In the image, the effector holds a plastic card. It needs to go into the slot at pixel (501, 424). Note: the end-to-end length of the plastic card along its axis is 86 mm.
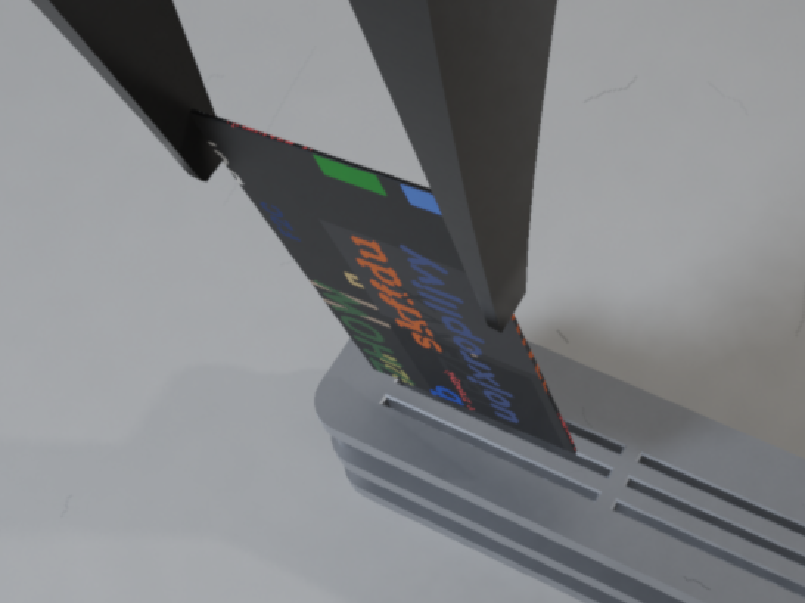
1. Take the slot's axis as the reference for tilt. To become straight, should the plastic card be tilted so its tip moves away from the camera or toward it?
It should be tilted so its tip moves away from the camera.
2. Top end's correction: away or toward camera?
toward
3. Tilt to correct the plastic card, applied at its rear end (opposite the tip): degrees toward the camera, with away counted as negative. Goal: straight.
2.2°
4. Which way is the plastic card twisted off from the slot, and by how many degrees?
Clockwise, 2.2°
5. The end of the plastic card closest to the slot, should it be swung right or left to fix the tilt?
It should be swung left.
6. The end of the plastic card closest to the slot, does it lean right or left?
It leans right.
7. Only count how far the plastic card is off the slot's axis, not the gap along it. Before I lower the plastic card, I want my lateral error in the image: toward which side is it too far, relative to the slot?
The left.
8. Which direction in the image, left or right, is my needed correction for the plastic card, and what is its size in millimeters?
Right, 5.9 mm
